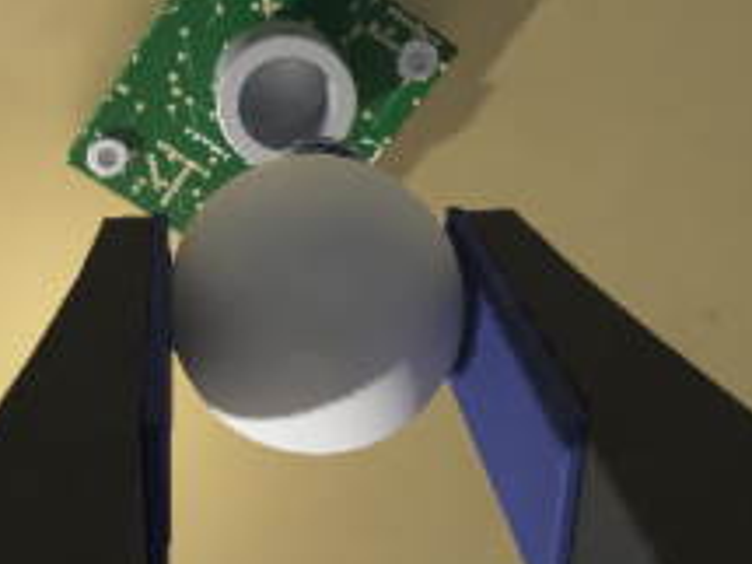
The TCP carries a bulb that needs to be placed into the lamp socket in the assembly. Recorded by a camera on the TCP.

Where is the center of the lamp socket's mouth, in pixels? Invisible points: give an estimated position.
(286, 104)
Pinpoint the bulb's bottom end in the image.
(320, 192)
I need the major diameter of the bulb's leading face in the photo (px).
116
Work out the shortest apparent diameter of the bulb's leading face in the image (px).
108
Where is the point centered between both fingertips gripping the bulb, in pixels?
(305, 282)
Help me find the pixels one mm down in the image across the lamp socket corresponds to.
6.3
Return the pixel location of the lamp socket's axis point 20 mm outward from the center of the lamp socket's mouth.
(300, 139)
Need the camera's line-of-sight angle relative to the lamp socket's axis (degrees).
15
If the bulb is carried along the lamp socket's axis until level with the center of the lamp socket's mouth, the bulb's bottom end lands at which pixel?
(286, 105)
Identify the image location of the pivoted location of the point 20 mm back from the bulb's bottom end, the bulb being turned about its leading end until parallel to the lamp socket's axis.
(345, 256)
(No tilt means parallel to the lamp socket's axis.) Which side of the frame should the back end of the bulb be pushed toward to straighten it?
Right
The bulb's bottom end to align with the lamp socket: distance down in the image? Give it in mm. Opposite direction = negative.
0
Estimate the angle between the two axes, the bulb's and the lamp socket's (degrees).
8
